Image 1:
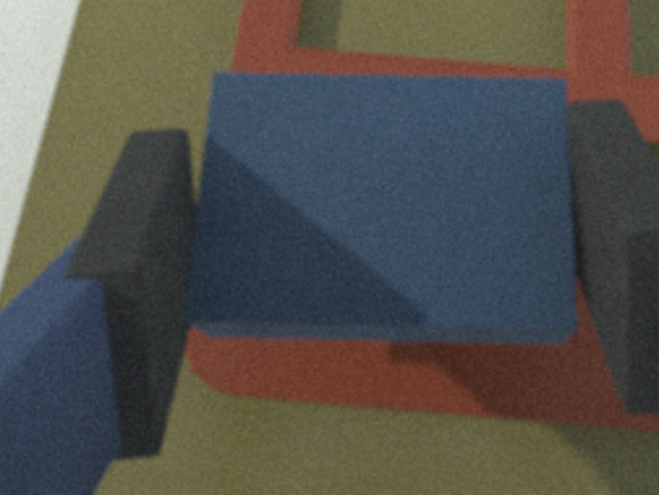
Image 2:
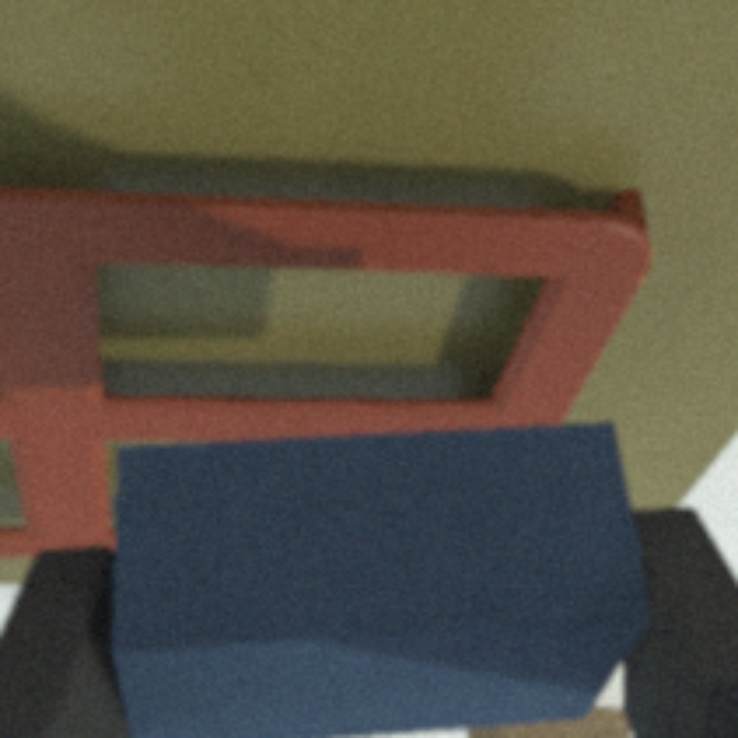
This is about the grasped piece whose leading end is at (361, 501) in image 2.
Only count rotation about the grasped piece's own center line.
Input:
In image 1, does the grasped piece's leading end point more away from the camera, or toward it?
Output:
Away

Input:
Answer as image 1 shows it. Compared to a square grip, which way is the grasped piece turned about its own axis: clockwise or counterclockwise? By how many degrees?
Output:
Clockwise, 5°
